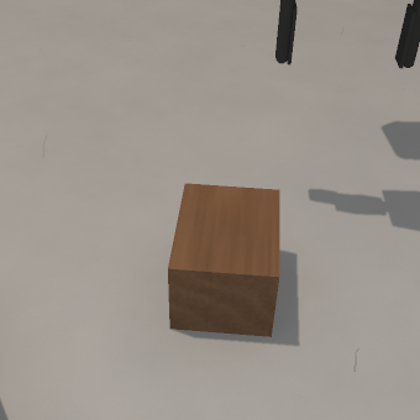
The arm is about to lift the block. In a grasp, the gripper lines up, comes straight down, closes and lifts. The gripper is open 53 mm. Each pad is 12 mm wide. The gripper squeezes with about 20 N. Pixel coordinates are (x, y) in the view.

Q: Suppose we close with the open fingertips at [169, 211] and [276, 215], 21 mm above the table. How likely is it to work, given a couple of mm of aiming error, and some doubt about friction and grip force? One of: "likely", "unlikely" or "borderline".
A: borderline
